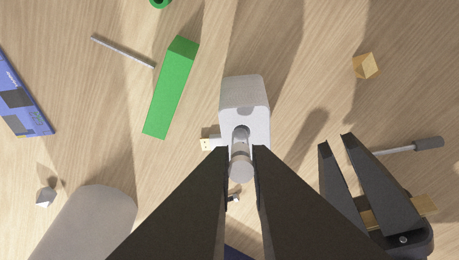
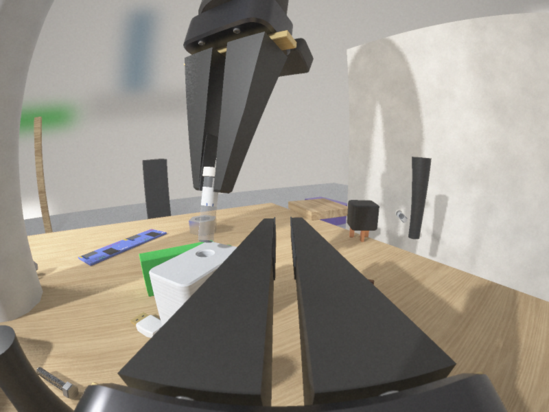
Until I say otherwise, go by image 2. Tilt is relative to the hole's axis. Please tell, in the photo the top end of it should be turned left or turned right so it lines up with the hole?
left
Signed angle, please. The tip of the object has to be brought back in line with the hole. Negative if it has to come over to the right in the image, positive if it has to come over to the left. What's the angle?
-10°
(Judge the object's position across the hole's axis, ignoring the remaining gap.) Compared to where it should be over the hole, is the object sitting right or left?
right
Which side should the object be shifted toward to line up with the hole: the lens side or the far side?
the lens side
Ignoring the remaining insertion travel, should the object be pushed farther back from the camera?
No.
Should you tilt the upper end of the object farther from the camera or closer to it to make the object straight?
closer
